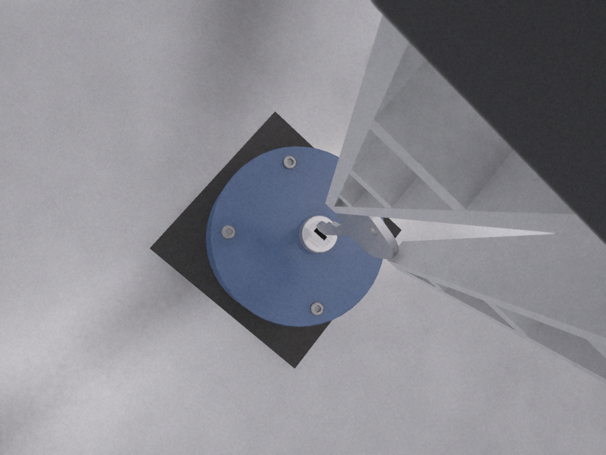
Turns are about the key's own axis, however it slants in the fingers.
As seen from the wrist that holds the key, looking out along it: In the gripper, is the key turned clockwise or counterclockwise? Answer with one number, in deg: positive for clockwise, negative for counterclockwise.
+10

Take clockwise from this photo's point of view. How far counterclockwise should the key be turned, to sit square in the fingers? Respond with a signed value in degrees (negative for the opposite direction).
+10
